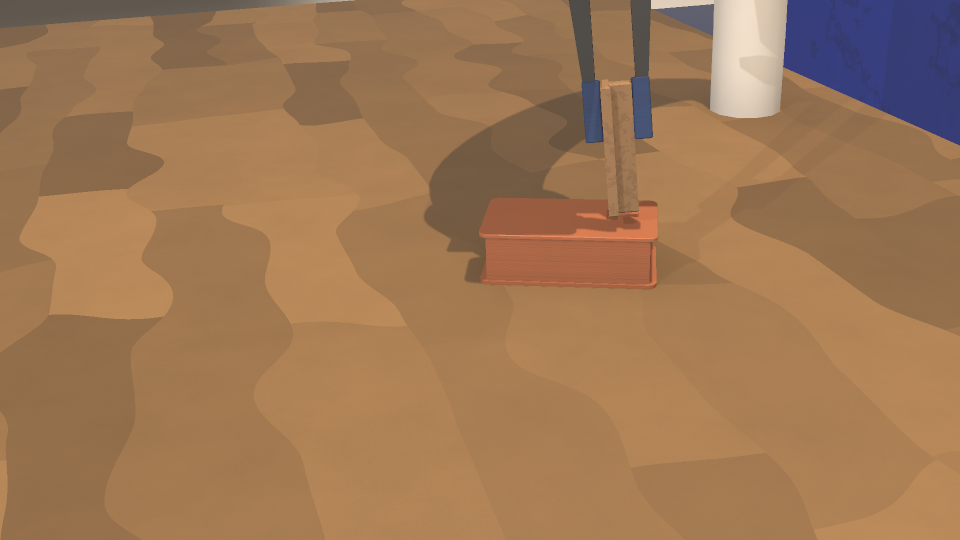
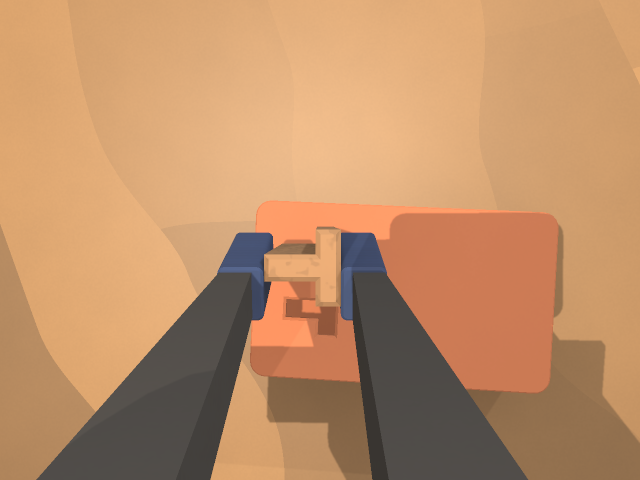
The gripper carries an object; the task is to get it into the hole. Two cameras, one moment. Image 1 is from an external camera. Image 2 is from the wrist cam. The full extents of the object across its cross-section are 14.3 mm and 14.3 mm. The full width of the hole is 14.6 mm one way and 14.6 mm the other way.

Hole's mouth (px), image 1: (622, 214)
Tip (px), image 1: (623, 211)
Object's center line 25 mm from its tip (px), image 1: (620, 162)
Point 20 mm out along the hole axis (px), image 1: (623, 176)
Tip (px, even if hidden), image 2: (308, 252)
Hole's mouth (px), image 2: (310, 309)
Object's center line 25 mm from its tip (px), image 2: (306, 257)
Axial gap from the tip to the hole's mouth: 7.9 mm
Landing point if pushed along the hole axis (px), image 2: (310, 251)
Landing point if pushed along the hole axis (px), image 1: (623, 226)
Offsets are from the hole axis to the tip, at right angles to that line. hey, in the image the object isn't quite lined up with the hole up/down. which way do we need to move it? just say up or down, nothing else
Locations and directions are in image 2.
down
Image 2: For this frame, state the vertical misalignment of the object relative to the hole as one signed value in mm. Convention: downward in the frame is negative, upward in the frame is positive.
+17.0 mm
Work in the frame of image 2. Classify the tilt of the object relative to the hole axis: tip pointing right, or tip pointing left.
Left
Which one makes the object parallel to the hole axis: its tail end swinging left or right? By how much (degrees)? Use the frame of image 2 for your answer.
5 deg left
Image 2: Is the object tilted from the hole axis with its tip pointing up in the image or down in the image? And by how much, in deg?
0 deg
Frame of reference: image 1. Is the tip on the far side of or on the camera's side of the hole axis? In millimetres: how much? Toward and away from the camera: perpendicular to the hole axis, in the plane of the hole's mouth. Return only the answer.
17.0 mm to the camera's side
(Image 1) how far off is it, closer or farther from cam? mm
closer, 17.0 mm
